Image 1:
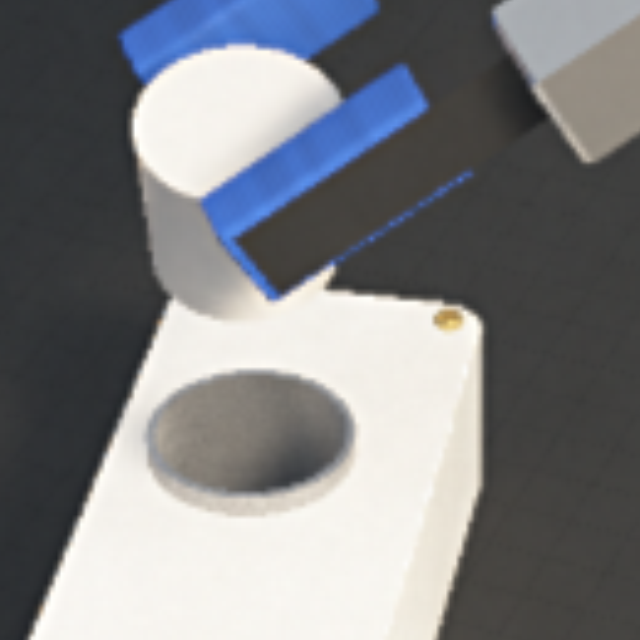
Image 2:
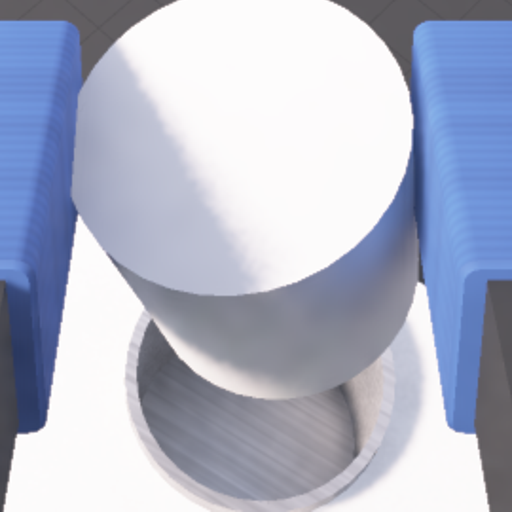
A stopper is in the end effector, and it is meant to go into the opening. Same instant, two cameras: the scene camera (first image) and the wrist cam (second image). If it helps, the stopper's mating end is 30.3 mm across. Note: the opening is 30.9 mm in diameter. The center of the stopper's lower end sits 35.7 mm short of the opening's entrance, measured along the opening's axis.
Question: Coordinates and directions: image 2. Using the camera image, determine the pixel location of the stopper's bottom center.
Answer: (283, 267)

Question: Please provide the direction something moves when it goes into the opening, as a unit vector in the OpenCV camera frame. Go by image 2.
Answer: [-0.07, 0.54, 0.84]

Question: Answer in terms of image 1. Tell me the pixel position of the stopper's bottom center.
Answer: (244, 252)

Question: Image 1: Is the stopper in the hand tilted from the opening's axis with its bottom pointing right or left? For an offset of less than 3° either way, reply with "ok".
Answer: ok

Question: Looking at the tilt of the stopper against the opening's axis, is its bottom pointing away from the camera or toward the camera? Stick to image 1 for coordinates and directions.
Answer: Away

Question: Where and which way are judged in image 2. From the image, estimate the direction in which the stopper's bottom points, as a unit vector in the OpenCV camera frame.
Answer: [0.16, 0.58, 0.79]

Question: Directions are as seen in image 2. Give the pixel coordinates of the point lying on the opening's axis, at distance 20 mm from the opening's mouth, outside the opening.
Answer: (273, 318)

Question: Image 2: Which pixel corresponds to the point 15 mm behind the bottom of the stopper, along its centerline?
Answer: (261, 203)

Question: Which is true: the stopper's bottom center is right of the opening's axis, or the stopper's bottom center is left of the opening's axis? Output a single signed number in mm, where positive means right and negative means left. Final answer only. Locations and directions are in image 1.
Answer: +0.1

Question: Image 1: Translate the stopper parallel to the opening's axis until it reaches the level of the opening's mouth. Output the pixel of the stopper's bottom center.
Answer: (251, 433)

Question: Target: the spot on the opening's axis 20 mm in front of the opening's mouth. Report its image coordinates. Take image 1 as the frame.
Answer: (247, 332)

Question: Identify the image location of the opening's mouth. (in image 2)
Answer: (260, 373)

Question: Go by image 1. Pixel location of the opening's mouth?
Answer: (251, 432)

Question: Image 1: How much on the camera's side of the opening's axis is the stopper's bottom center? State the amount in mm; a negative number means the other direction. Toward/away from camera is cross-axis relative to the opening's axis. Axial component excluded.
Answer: +0.2

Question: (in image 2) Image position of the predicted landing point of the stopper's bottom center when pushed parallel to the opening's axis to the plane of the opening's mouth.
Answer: (258, 373)

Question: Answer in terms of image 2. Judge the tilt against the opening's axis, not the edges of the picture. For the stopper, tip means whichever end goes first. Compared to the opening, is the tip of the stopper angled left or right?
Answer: Right.

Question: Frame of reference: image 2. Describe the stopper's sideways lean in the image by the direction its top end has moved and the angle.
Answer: Left, 14°
